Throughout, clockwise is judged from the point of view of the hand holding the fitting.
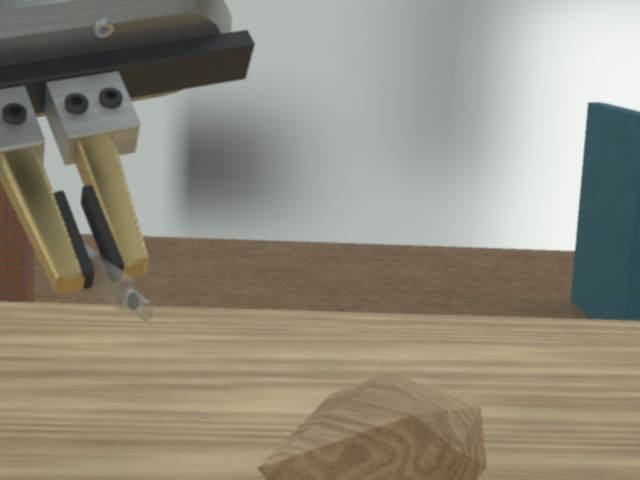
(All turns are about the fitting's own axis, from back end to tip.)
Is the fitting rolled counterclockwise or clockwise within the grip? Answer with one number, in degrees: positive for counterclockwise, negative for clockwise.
12.7
